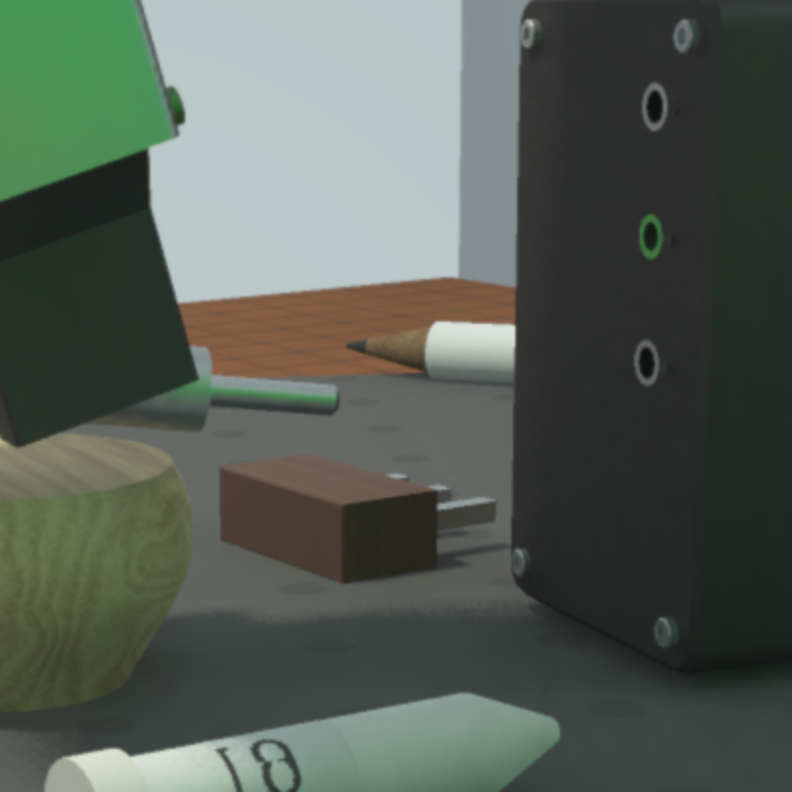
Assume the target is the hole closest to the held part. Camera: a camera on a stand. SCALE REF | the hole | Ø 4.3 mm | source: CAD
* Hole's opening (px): (646, 362)
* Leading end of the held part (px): (336, 401)
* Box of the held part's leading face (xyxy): [333, 390, 339, 411]
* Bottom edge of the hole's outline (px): (648, 379)
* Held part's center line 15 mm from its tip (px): (223, 391)
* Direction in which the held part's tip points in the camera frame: [0.98, 0.06, 0.18]
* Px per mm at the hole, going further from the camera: 3.9
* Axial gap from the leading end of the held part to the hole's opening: 42 mm
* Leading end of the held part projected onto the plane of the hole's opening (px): (631, 376)
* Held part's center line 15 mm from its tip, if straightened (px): (226, 410)
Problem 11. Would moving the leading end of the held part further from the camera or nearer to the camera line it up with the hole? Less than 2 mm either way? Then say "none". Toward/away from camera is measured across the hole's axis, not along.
Nearer
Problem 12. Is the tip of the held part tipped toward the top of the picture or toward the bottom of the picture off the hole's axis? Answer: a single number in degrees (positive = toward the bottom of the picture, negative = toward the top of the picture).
9
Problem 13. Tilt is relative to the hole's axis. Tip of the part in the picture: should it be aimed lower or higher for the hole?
higher
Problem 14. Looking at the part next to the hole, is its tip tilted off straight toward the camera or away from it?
Its tip is tilted off toward the camera.
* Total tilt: 10°
